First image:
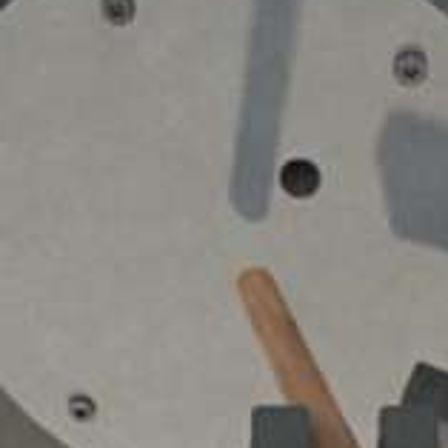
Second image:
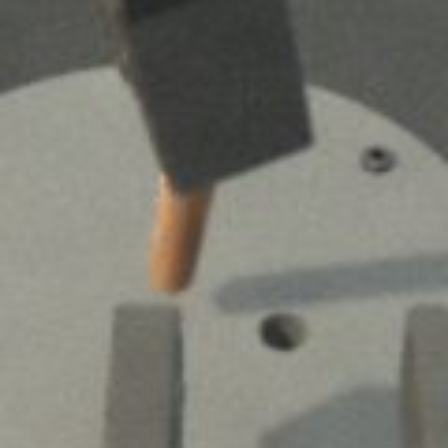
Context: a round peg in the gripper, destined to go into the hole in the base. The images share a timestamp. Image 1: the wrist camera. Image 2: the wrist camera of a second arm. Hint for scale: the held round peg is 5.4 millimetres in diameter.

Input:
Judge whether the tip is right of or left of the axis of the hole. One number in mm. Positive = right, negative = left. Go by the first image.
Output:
-2.4
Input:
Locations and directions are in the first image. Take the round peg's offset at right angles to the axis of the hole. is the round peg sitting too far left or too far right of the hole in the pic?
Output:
too far left
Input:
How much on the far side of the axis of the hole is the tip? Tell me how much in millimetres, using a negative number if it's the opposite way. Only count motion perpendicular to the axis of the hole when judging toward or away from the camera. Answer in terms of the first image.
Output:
13.0
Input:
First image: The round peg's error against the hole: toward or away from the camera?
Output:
Away
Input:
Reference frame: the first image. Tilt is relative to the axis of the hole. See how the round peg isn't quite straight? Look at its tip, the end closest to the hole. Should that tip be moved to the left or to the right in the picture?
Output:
Right
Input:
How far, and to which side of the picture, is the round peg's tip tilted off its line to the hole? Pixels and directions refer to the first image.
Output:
18° to the left
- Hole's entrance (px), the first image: x=300, y=178
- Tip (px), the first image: x=253, y=283
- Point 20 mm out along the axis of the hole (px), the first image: x=285, y=236
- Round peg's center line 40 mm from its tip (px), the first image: x=326, y=434
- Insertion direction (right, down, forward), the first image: [0.09, -0.57, 0.82]
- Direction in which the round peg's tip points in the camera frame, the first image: [-0.23, -0.56, 0.80]
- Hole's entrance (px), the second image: x=283, y=331
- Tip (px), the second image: x=170, y=273
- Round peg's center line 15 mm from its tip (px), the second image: x=182, y=214
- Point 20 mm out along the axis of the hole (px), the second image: x=292, y=212
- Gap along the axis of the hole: 8.5 mm
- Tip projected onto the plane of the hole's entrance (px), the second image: x=171, y=322
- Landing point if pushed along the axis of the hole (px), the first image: x=261, y=258
